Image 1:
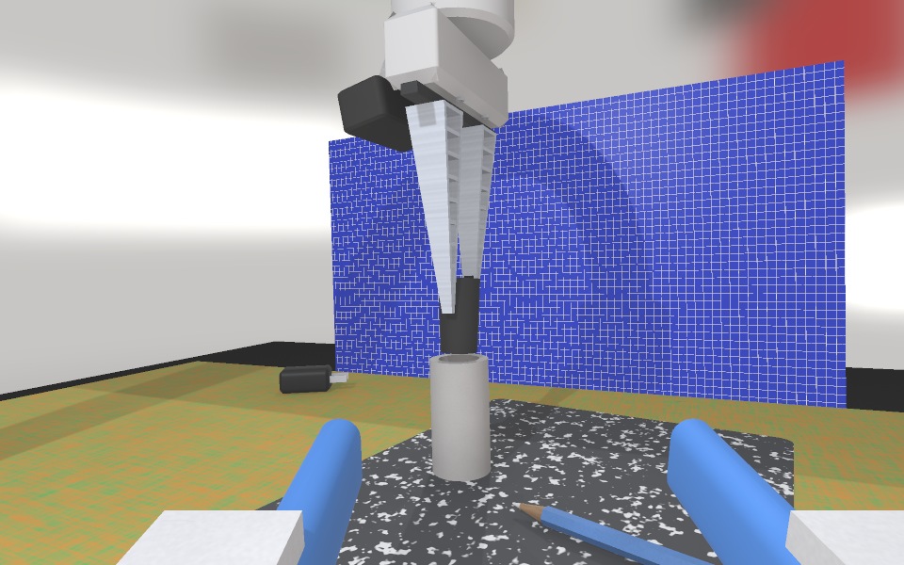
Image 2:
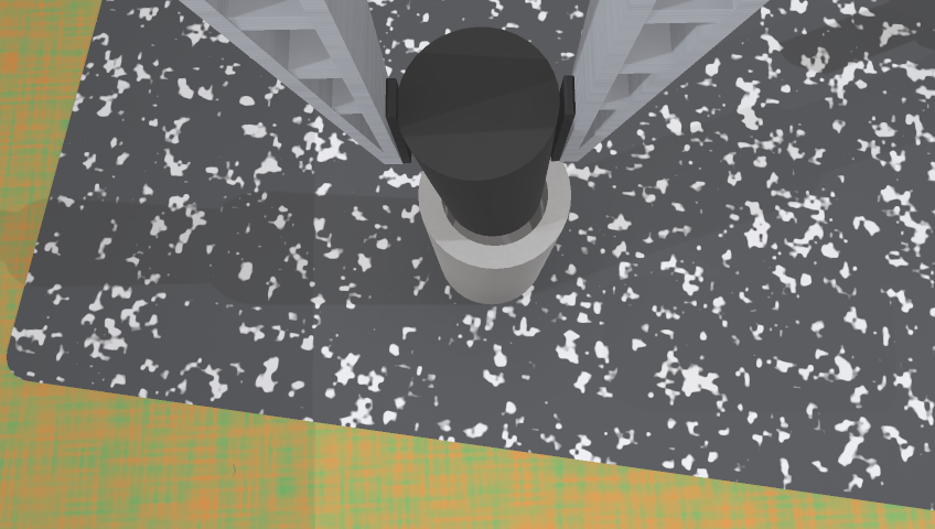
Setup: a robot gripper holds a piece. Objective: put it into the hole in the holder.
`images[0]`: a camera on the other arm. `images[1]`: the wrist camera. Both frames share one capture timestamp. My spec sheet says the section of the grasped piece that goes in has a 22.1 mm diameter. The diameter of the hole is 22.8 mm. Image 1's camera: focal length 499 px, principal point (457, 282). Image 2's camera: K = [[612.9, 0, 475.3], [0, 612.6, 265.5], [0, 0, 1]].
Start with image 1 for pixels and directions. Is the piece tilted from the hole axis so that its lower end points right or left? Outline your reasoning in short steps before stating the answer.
Lower end at (459, 352)
30 mm back along its center line: (459, 298)
If it were straight, that would be at (457, 298)
The difference has a component of 1.6 px right
At about 1.79 px/mm, that's 1.6 / 1.79 = 0.9 mm
Its upper end leans asin(0.9 / 30) = 2° that way, so its lower end points left
Answer: left
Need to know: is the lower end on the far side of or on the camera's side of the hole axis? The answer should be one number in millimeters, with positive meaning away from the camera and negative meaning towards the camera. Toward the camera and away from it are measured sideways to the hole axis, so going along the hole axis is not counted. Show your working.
Image 1: lower end at (459, 352), hole at (458, 358)
Image 2: lower end at (493, 188), hole at (494, 193)
Let g be the gap along the axis, d the offset away from image 1's camera, and s the offset to the right in image 1
s ≈ 0.2 mm
In image 1 it looks 3.4 mm out along the axis: 0.98 g + 0.18 d = 3.4
In image 2 it looks -0.3 mm across the axis (right is positive): -0.87 d - 0.5 s = -0.3
Solving: g = 3.4 mm, d = 0.2 mm
Answer: 0.2
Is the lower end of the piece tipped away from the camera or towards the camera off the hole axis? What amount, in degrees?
towards, 4 degrees
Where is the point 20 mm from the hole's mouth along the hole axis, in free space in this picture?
(457, 322)
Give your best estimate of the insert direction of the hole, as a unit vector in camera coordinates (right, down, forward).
[0.03, 1.00, 0.03]
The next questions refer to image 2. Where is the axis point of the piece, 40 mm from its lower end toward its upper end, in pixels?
(477, 104)
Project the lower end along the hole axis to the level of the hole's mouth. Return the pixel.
(493, 193)
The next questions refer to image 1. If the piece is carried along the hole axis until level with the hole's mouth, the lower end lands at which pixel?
(459, 358)
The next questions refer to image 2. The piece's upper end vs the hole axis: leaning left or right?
left
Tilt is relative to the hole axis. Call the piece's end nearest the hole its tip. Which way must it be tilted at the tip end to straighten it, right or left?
left
